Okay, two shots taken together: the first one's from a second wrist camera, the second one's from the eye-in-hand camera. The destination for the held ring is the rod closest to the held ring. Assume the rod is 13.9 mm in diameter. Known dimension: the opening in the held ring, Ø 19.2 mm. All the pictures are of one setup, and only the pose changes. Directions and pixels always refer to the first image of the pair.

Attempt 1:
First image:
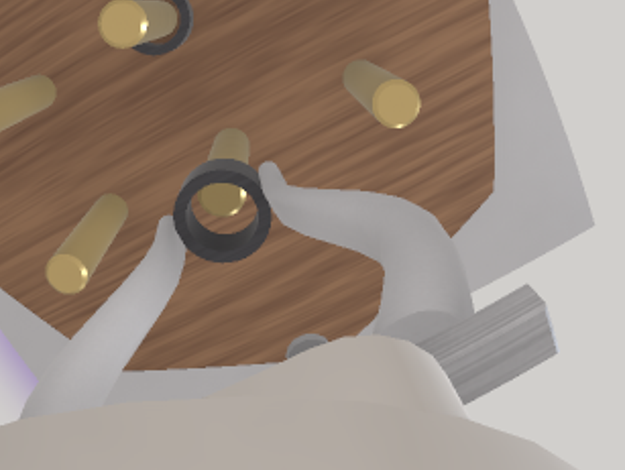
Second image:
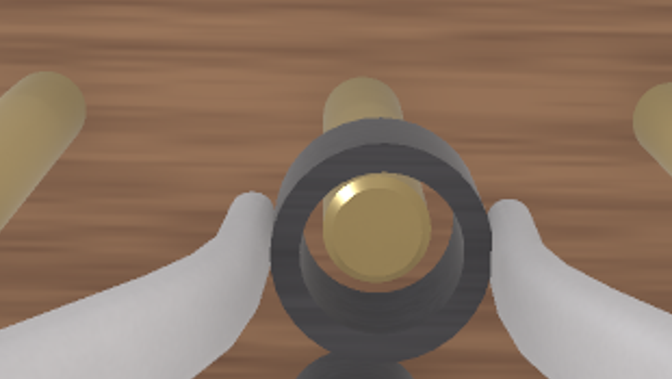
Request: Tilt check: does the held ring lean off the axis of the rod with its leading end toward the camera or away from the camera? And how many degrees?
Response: 0°
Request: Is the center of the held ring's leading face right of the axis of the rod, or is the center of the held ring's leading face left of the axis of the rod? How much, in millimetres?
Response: right, 1.4 mm
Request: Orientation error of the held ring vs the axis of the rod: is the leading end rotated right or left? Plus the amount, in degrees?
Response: 0°
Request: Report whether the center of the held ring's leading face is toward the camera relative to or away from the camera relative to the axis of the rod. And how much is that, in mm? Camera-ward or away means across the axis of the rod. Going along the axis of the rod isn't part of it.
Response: away, 1.6 mm

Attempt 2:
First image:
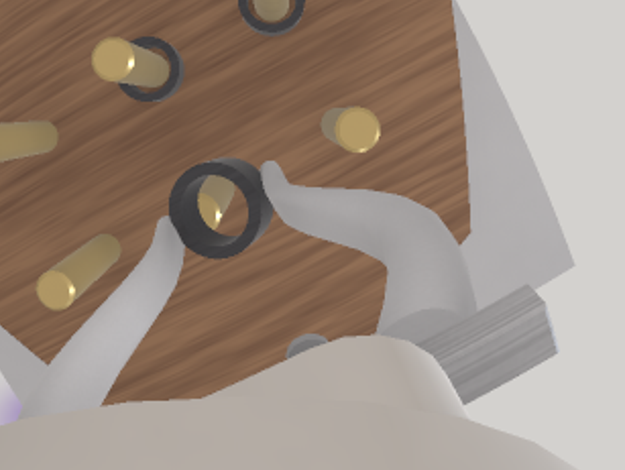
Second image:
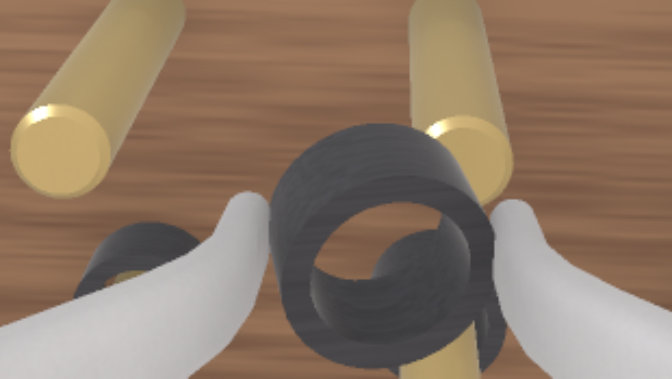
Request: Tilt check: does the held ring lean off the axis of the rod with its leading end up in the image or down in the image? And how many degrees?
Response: up, 2°
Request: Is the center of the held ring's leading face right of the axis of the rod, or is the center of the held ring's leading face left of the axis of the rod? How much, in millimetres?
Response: right, 11.0 mm
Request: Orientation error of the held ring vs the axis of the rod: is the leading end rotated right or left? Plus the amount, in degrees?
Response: right, 14°
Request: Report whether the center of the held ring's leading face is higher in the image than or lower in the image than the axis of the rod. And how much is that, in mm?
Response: higher, 6.3 mm

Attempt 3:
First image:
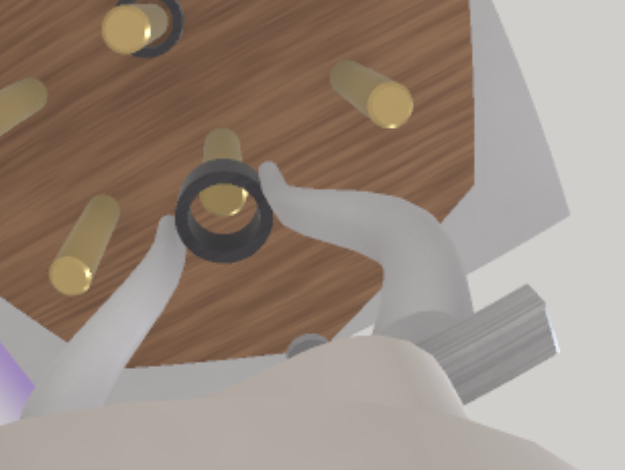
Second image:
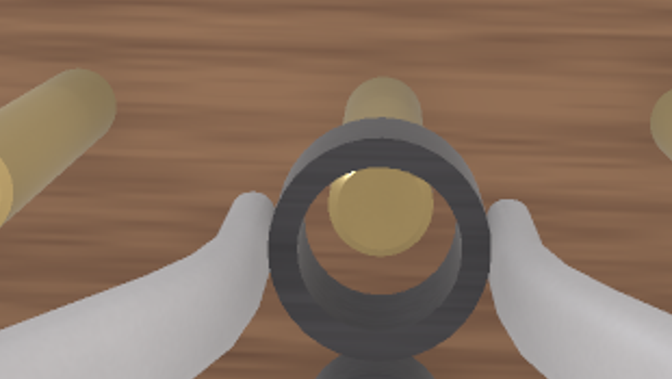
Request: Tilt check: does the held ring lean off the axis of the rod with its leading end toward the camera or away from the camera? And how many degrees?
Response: 0°
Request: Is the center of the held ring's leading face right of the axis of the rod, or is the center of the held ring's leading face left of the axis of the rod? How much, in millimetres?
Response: 0.0 mm
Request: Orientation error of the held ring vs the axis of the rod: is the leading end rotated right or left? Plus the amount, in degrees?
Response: 0°
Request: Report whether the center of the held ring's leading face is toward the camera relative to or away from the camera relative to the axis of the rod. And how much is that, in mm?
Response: 0.0 mm

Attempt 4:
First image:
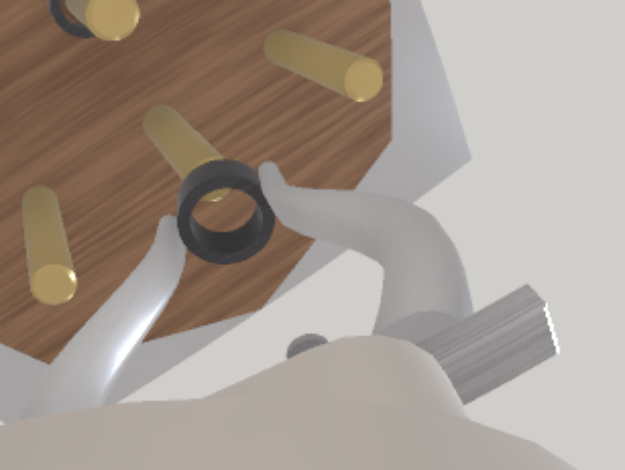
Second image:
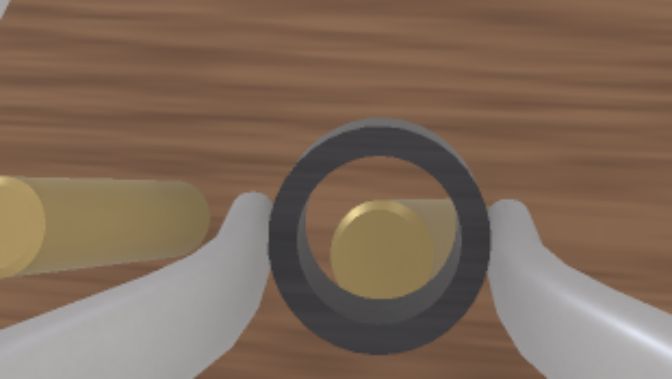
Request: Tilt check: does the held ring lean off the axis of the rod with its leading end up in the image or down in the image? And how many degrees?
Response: 0°
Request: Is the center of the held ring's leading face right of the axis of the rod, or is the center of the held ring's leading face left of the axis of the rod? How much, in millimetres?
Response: right, 1.0 mm
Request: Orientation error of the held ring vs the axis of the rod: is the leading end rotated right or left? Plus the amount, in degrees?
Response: right, 15°
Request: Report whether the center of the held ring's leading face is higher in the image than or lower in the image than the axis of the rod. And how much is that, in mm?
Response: lower, 4.5 mm
